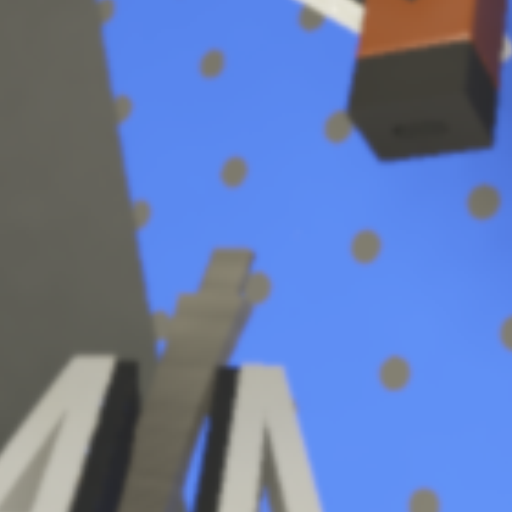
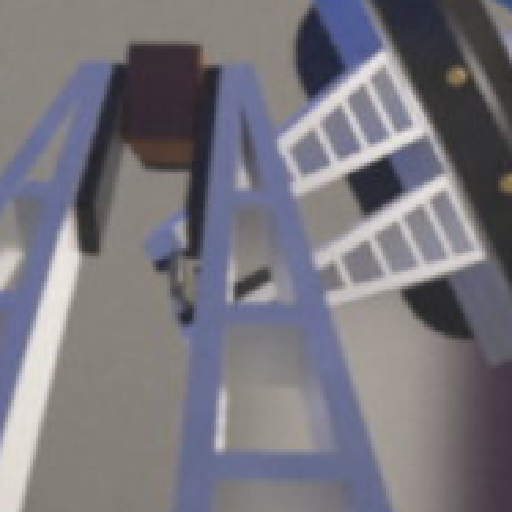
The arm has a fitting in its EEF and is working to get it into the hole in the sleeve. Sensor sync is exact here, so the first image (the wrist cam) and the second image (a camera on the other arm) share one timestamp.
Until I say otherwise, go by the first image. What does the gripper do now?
Swing the fitting's rear end 7.5° right, pivoting on its leading end. Shift the fitting 17.0 mm right and 11.2 mm to the near side. Then slide it straight in.
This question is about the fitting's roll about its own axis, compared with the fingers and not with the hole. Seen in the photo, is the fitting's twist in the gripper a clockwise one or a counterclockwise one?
It's a counterclockwise twist.
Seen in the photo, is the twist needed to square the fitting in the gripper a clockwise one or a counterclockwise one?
It's a clockwise twist.
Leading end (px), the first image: [234, 251]
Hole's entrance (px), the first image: [420, 129]
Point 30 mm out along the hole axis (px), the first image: [382, 388]
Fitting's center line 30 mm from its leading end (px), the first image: [140, 506]
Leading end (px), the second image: [173, 265]
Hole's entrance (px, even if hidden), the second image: [177, 128]
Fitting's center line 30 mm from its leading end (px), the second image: [193, 296]
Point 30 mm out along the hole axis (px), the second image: [192, 161]
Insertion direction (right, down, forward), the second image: [-0.03, -0.33, -0.94]
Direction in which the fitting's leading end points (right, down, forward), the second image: [-0.07, -0.45, -0.89]
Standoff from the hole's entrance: 12.1 mm
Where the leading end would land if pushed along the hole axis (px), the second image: [166, 260]
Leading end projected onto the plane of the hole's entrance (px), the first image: [254, 159]
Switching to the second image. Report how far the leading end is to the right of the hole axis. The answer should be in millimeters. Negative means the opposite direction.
-1.5
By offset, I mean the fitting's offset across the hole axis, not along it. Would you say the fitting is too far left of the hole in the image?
Yes
